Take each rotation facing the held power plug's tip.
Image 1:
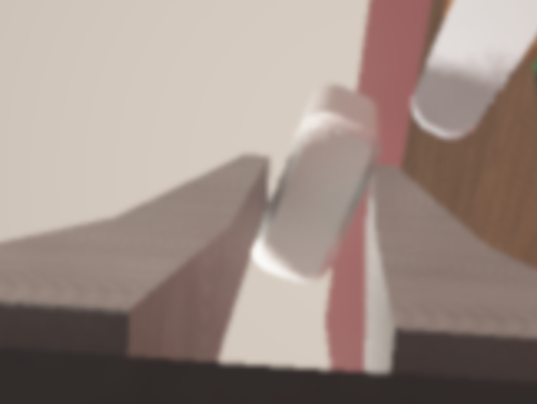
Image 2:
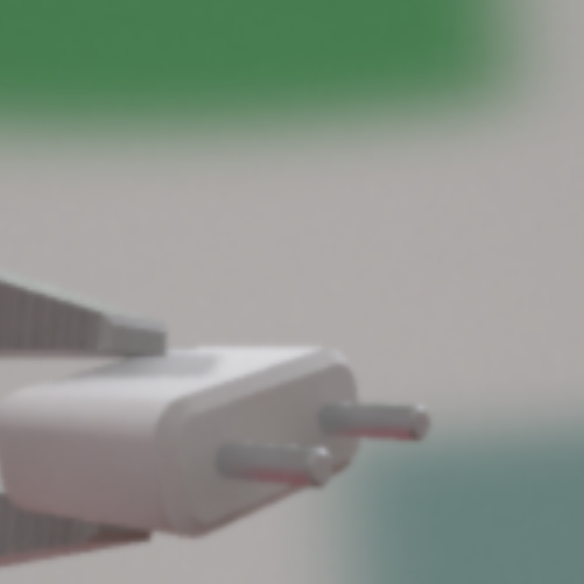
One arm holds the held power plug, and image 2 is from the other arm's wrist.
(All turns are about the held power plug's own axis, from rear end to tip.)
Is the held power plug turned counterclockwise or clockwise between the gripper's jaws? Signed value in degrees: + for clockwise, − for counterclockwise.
-18
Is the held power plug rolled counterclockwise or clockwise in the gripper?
counterclockwise
